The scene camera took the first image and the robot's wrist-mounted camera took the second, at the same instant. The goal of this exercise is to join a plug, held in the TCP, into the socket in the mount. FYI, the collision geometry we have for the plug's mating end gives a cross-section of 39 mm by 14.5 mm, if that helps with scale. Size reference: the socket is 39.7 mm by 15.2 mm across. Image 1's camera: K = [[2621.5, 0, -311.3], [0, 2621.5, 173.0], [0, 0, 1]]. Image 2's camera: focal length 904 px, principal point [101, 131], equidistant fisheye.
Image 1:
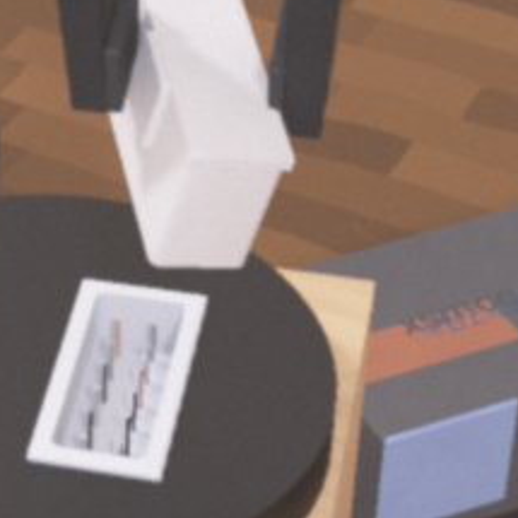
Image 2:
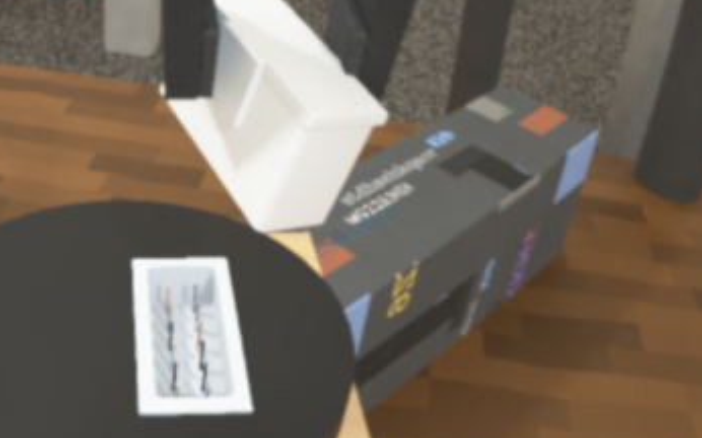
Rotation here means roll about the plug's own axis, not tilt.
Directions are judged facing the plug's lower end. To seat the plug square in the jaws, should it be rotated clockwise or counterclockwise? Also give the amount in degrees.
22° counterclockwise
